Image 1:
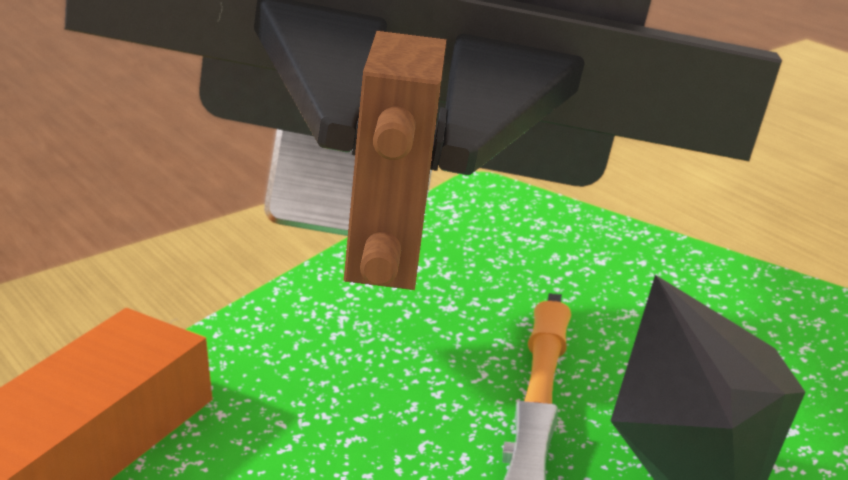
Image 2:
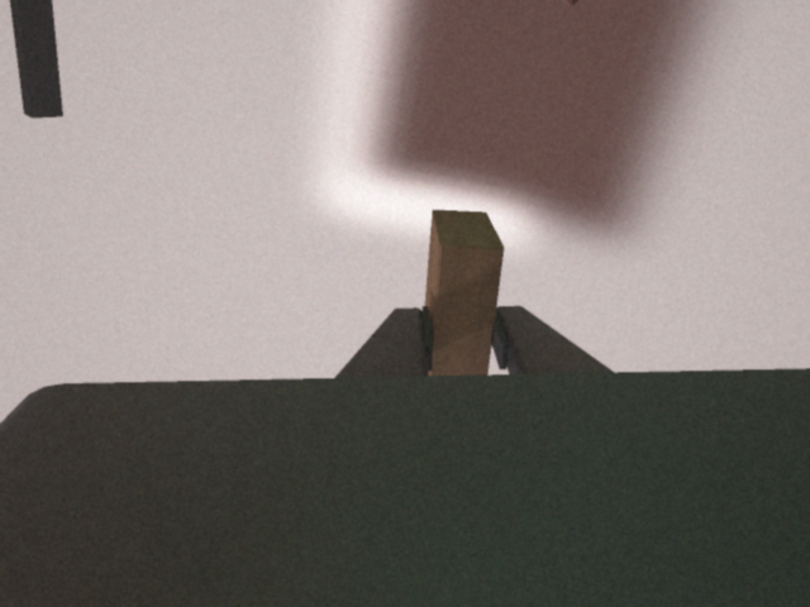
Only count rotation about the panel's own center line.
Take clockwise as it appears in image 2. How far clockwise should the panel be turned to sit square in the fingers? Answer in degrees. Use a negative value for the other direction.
-4.0

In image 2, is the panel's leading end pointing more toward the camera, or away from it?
Away

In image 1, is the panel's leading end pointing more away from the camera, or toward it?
Toward

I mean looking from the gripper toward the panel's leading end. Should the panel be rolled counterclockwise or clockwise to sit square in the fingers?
Counterclockwise
